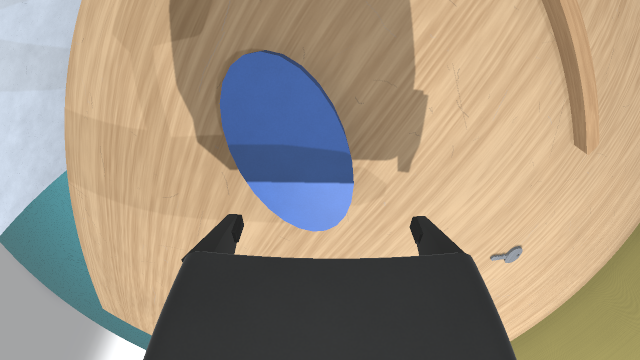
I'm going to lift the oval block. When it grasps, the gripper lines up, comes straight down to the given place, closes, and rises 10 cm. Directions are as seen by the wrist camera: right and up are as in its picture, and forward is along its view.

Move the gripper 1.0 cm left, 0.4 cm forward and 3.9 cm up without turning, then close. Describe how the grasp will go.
It's held firmly, and lifts cleanly.

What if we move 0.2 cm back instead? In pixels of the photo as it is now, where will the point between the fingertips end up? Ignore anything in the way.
(328, 223)

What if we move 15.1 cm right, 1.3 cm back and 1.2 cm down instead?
(547, 231)

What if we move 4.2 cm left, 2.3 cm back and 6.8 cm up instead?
(241, 84)
